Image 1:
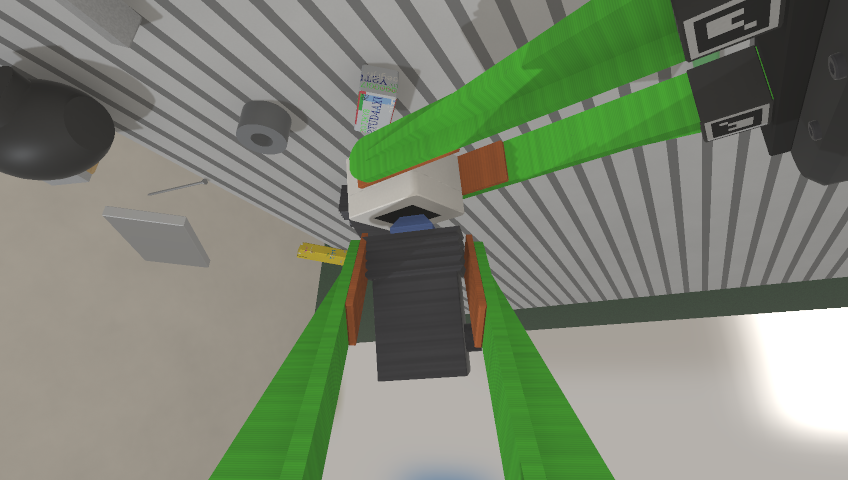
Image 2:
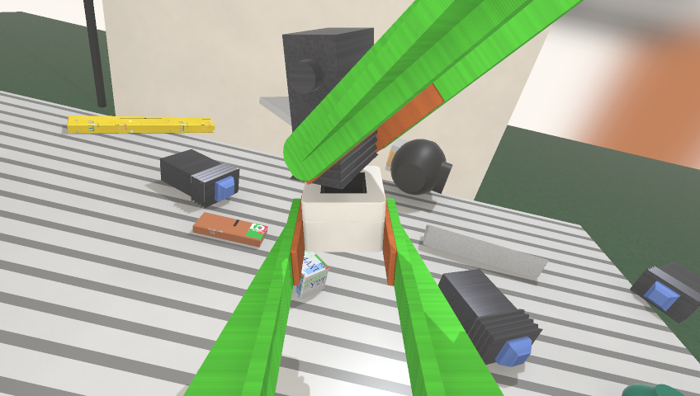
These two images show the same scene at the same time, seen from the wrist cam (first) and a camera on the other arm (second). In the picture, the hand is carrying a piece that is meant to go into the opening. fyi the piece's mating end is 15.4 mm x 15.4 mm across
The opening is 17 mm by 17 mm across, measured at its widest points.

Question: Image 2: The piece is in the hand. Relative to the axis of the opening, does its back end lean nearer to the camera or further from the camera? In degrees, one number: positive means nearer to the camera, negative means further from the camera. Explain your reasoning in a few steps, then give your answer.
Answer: If it were straight, the piece would be seen about 61° from end-on
It's seen about 64° from end-on
Its back end leans 64 - 61 = 3° further from the camera, so its leading end points nearer to the camera
Final answer: -3
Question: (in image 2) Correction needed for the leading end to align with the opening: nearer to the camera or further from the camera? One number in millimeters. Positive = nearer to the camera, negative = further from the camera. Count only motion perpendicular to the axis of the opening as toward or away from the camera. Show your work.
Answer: Image 2: leading end at [337, 182], opening at [343, 182]
Image 1: leading end at [413, 218], opening at [407, 216]
Let g be the gap along the axis, d the offset away from image 2's camera, and s the offset to the right in image 2
s ≈ -2.4 mm
In image 2 it looks 0.0 mm out along the axis: 0.88 g + 0.48 d = 0.0
In image 1 it looks 2.1 mm across the axis (right is positive): -0.8 d - 0.6 s = 2.1
Solving: g = 0.5 mm, d = -0.8 mm
Final answer: -0.8
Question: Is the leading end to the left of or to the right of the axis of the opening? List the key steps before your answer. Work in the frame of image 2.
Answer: Leading end at [337, 182], opening at [343, 182]
Gap along the axis ≈ 0.5 mm
Pushed straight in, it lands at [337, 183]
Its miss has a component of 5.9 px to the left
Scale that way ≈ 2.43 px/mm
Offset = 5.9 / 2.43 = 2.4 mm
Final answer: Left
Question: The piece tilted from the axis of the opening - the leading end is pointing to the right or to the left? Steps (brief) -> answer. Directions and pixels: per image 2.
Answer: Leading end at [337, 182]
50 mm back along its center line: [331, 52]
If it were straight, that would be at [336, 52]
The difference has a component of 4.7 px to the left
At about 2.93 px/mm, that's 4.7 / 2.93 = 1.6 mm
Its back end leans asin(1.6 / 50) = 2° that way, so its leading end points to the right
Final answer: Right
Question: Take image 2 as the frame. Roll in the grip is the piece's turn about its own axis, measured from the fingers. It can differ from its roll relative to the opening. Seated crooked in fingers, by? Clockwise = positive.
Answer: -10°
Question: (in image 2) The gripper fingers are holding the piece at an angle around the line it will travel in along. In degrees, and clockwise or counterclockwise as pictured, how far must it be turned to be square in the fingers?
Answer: 10 degrees, clockwise
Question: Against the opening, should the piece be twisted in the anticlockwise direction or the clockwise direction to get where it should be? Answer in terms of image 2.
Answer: anticlockwise
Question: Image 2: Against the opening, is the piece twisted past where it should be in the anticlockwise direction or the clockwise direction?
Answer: clockwise
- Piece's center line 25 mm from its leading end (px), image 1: [419, 284]
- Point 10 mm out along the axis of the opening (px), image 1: [410, 242]
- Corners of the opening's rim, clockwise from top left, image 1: [375, 218], [412, 205], [439, 215], [404, 226]
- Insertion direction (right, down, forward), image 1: [-0.09, -0.96, 0.27]
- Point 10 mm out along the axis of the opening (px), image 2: [343, 160]
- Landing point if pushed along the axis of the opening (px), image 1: [413, 217]
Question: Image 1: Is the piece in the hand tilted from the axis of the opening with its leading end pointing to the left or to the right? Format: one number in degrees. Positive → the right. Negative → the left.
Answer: 1
